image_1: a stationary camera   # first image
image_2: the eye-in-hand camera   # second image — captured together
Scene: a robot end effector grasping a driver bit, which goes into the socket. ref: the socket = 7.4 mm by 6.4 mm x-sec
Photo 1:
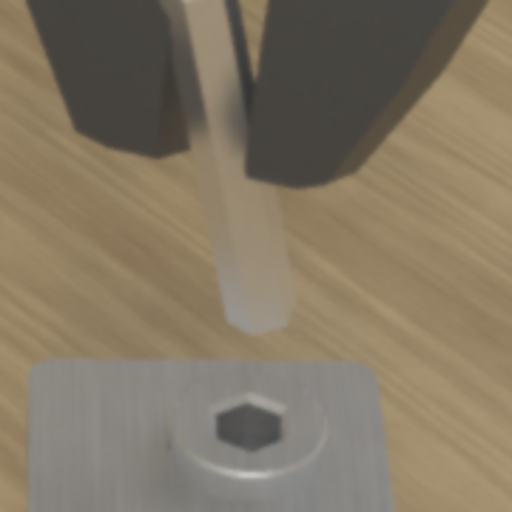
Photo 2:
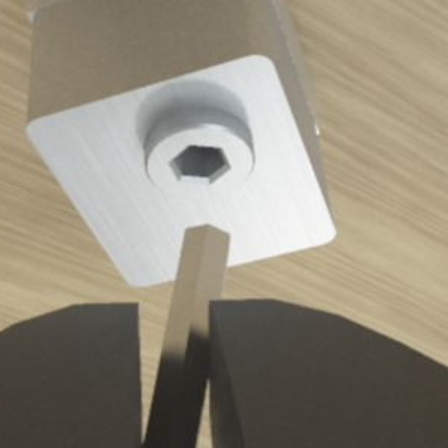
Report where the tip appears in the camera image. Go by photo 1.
(262, 315)
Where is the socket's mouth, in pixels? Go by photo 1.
(249, 421)
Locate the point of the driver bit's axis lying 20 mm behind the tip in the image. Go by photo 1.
(229, 147)
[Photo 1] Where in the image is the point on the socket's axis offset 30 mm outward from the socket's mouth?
(271, 174)
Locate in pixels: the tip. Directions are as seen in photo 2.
(208, 236)
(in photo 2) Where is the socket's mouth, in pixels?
(200, 165)
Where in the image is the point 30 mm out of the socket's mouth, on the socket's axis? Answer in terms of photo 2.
(215, 350)
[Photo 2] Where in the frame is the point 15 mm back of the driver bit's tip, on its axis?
(190, 336)
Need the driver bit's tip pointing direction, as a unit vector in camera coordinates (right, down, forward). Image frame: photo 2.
[0.18, -0.82, 0.55]
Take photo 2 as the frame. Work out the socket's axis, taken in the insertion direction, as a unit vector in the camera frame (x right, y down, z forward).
[-0.03, -0.79, 0.62]
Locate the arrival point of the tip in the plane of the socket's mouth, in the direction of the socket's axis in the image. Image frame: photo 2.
(201, 162)
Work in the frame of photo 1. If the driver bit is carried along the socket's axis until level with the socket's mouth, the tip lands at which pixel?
(253, 418)
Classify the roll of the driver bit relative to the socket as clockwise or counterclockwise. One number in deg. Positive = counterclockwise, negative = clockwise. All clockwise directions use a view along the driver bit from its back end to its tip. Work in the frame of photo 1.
-19.4
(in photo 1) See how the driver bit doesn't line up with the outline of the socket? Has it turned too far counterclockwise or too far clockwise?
clockwise
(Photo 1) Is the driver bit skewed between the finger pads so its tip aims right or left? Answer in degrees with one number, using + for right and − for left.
11.5
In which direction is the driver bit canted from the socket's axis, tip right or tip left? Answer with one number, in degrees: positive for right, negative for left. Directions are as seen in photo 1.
12.6
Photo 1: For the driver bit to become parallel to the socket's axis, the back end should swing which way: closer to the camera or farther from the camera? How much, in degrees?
1.2° farther
